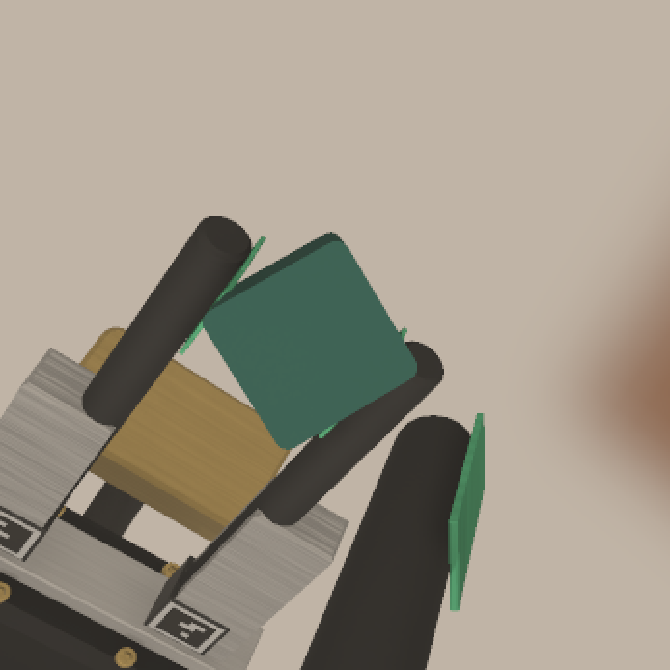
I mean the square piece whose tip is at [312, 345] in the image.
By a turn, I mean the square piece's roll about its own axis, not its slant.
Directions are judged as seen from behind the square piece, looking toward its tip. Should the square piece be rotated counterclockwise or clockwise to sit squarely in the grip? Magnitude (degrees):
clockwise, 25.9°

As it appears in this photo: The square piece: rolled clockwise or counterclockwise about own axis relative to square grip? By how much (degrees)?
clockwise, 25.9°
